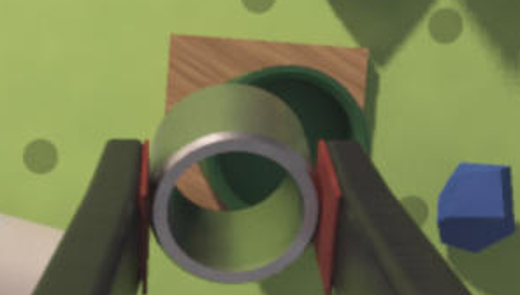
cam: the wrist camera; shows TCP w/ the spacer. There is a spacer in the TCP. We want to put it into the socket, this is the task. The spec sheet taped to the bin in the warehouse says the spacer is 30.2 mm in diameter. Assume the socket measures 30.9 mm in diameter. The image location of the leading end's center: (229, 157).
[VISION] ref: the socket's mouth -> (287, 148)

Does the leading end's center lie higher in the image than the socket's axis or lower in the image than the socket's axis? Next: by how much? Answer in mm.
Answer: Lower, 0.5 mm
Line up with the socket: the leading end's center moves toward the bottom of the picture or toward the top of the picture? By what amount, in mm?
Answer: Up, 0.5 mm
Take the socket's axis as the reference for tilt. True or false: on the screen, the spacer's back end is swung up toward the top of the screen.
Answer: False
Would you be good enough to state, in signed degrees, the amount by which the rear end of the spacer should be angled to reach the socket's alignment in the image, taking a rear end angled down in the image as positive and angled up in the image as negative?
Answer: -22.1°
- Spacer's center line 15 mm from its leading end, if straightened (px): (237, 161)
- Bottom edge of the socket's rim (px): (286, 218)
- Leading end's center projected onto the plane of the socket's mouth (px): (218, 150)
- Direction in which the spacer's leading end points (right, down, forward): [0.00, -0.48, 0.88]
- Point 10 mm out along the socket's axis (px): (295, 150)
